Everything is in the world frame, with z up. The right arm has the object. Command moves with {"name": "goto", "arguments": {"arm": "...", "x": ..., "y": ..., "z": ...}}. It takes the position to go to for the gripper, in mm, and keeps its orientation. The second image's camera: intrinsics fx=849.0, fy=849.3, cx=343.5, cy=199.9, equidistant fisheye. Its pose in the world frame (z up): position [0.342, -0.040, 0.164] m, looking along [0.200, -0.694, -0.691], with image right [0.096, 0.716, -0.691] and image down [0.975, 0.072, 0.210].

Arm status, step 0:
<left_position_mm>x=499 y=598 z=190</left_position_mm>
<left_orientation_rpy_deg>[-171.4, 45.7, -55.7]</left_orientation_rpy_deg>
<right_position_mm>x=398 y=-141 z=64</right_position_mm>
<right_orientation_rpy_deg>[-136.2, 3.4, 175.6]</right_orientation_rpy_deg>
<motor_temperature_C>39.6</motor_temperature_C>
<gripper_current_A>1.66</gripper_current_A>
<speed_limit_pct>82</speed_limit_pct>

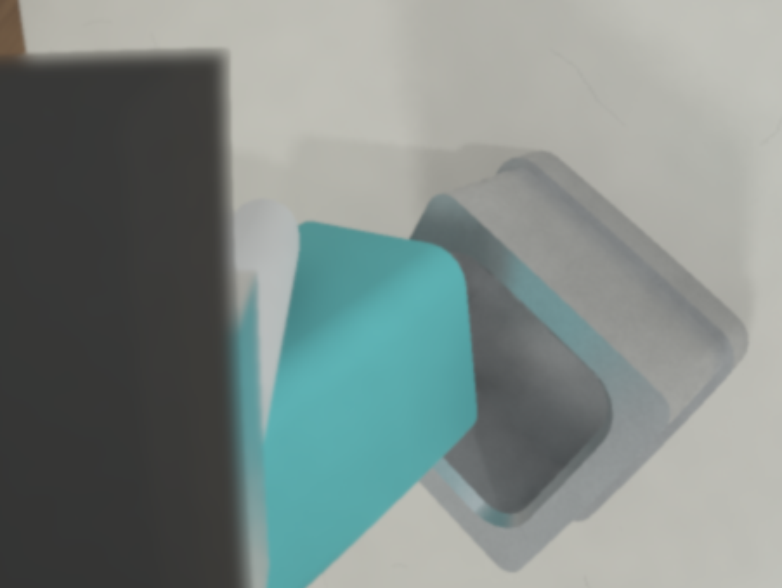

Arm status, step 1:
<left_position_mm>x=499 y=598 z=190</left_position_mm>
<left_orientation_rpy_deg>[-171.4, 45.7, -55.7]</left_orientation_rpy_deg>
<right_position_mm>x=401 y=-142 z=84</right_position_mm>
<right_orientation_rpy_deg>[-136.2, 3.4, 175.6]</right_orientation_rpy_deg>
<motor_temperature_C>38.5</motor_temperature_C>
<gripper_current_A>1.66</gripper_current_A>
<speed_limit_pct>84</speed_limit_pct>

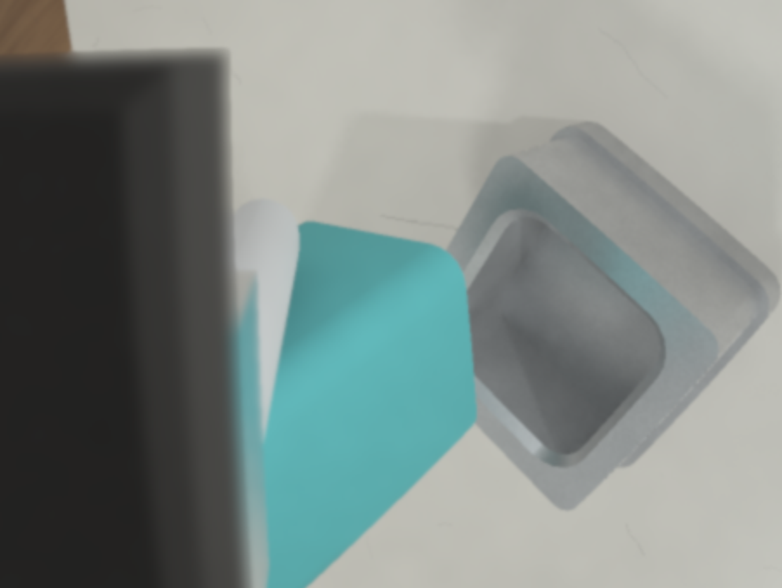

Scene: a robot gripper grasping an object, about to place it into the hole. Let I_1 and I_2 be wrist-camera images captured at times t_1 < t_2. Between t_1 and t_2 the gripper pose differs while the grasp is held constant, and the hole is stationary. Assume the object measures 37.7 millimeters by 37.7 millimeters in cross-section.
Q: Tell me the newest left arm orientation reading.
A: [-171.4, 45.7, -55.7]
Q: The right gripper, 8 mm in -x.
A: {"name": "goto", "arguments": {"arm": "right", "x": 393, "y": -142, "z": 84}}
